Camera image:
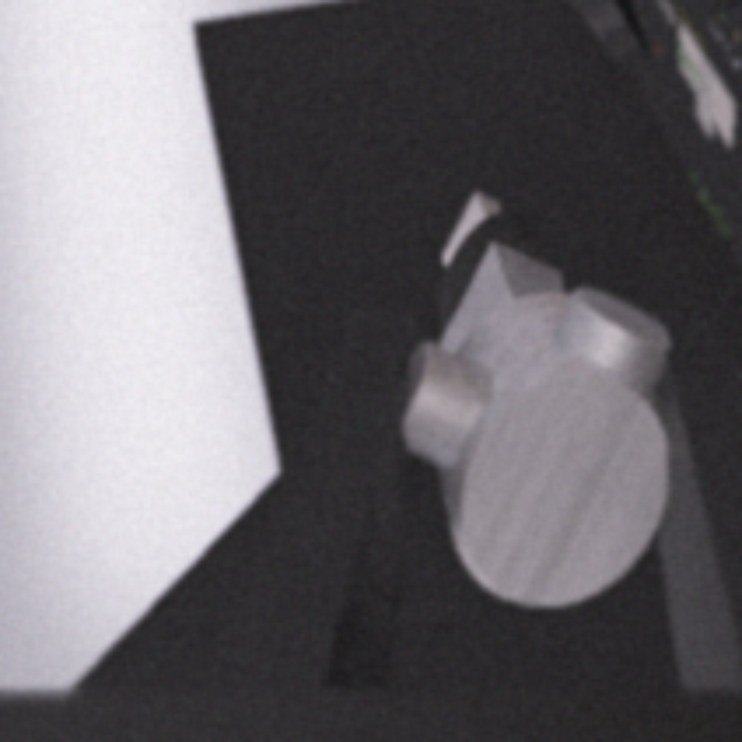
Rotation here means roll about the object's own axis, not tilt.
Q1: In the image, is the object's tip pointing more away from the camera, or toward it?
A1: Away
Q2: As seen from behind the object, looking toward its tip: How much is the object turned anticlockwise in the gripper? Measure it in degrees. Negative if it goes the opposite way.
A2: -27
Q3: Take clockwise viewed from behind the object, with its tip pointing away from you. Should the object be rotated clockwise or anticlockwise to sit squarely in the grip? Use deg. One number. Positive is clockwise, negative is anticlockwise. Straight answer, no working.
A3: -27
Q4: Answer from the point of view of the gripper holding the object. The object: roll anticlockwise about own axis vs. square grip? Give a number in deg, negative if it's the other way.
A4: -27
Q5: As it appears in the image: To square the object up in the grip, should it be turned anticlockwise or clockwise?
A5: Anticlockwise
